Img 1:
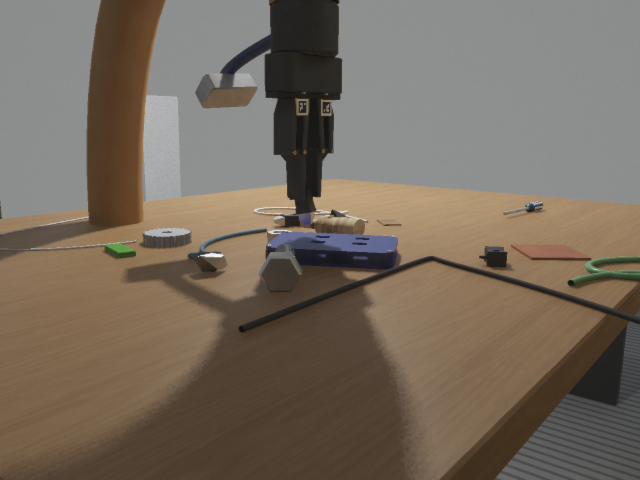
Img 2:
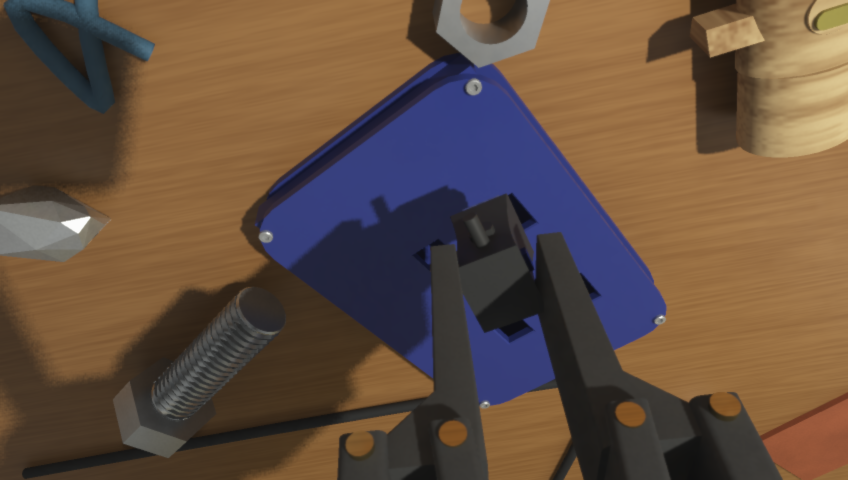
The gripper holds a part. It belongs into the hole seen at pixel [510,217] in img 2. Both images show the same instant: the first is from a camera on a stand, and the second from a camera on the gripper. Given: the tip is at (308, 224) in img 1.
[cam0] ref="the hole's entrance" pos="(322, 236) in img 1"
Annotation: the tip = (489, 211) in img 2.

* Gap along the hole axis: 13 mm
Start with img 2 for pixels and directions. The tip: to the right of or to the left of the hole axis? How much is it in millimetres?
5 mm left
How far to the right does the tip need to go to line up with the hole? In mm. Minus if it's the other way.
5
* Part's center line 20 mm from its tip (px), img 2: (494, 248)
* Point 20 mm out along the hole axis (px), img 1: (322, 218)
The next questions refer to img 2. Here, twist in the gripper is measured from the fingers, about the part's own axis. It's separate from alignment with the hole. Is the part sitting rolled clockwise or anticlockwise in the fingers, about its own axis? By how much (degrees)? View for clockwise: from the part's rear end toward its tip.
20 degrees anticlockwise
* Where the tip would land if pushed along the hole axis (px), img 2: (483, 184)
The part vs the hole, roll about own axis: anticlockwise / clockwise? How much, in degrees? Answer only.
12 degrees clockwise
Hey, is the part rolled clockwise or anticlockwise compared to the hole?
Clockwise
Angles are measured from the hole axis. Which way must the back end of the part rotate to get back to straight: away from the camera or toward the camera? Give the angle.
Away from the camera, 11°
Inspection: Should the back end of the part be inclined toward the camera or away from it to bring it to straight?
The back end should be inclined 11° away from the camera.
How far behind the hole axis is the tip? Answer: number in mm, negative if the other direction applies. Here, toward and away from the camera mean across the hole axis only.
-15
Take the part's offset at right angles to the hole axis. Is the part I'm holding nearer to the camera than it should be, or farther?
It's nearer than it should be.
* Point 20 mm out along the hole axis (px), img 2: (521, 261)
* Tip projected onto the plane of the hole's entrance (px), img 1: (308, 236)
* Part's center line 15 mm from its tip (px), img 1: (305, 210)
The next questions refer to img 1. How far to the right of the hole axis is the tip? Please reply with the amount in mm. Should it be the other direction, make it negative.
-15
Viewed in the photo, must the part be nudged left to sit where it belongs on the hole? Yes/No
No
